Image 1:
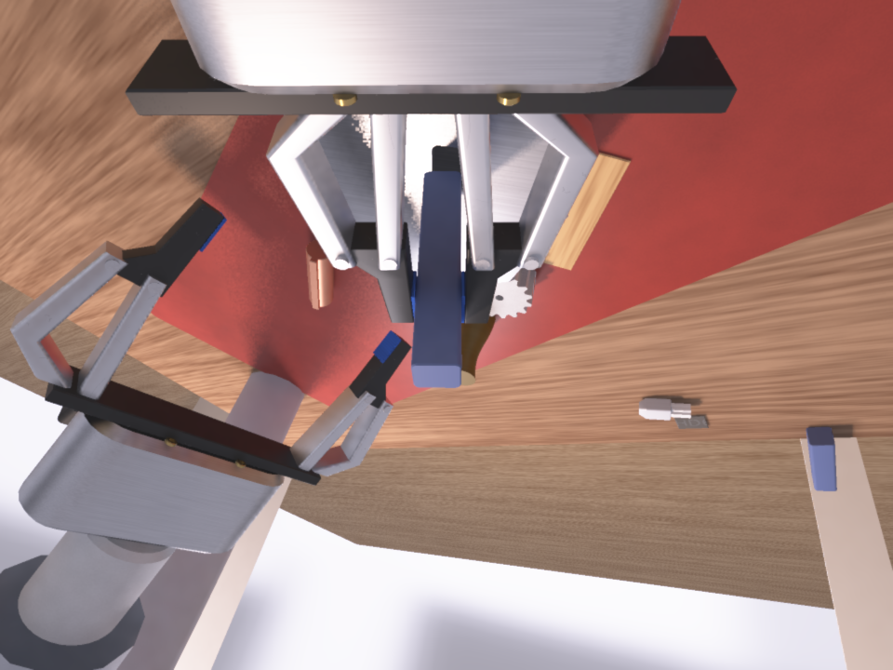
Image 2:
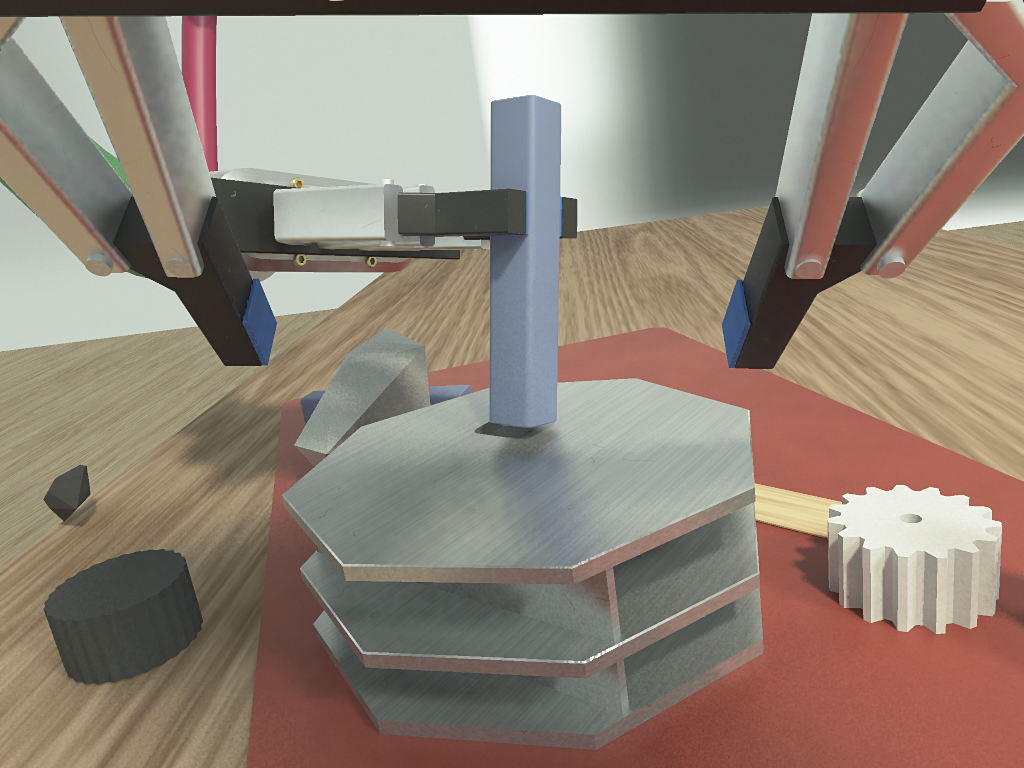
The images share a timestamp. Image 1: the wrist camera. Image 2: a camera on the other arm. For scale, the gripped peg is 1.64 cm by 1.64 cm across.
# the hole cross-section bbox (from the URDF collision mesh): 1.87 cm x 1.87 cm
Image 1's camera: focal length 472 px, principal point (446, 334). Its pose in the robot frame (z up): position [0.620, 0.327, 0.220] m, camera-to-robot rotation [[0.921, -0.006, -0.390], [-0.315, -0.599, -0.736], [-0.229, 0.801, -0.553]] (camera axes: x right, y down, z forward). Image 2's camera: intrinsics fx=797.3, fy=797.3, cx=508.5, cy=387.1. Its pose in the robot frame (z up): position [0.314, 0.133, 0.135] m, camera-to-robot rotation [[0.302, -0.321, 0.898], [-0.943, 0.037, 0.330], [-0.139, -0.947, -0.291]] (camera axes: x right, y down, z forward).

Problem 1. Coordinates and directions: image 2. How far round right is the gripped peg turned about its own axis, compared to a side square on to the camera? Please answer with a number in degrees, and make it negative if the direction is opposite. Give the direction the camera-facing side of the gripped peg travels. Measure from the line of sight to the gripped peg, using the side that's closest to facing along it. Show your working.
Across its tip, its midline runs from (503, 419) to (543, 424)
Square to the camera, that would run from (498, 421) to (547, 422)
So it's rolled about 35° left
So: -35
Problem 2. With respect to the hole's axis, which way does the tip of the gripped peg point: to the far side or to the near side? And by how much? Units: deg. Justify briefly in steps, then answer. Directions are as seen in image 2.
If it were straight, the gripped peg would be seen about 70° from end-on
It's seen about 80° from end-on
Its rear end leans 80 - 70 = 10° to the far side, so its tip points to the near side
So: 10° to the near side
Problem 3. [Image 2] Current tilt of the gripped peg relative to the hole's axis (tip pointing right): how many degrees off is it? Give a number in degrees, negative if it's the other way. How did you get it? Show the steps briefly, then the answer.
Tip at (523, 421)
50 mm back along its center line: (524, 260)
If it were straight, that would be at (500, 263)
The difference has a component of 25.0 px right
At about 3.33 px/mm, that's 25.0 / 3.33 = 7.5 mm
Its rear end leans asin(7.5 / 50) = 9° that way, so its tip points left
So: -9
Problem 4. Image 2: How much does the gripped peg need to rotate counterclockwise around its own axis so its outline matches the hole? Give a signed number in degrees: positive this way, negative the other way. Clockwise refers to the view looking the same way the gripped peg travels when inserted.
-1
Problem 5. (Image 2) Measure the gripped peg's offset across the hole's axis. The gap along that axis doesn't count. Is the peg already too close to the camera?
Yes
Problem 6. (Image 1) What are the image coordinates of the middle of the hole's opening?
(452, 166)
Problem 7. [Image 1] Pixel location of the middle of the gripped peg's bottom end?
(442, 186)
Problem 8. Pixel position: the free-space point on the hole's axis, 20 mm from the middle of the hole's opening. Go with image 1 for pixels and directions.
(441, 195)
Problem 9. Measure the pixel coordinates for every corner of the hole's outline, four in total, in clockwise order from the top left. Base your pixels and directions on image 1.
(431, 143), (474, 150), (472, 187), (431, 181)
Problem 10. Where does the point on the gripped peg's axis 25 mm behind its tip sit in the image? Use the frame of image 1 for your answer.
(441, 225)
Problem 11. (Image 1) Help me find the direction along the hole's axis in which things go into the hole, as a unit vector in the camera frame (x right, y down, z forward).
[0.23, -0.80, 0.55]
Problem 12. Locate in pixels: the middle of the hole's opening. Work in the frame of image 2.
(509, 425)
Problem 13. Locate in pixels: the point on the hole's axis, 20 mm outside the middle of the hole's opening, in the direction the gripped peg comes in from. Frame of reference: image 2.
(501, 366)
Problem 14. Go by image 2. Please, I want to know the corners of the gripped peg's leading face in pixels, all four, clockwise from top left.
(488, 422), (517, 415), (557, 421), (529, 428)
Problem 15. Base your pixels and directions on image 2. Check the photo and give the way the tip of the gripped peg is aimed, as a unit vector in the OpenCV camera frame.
[-0.01, 0.99, 0.14]
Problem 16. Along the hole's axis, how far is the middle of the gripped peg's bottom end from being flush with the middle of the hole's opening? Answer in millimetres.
3.3 mm
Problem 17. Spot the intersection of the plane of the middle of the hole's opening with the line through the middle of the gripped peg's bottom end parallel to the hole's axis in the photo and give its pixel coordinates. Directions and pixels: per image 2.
(524, 431)
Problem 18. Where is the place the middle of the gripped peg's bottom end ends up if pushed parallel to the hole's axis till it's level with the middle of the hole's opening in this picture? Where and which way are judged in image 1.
(444, 181)
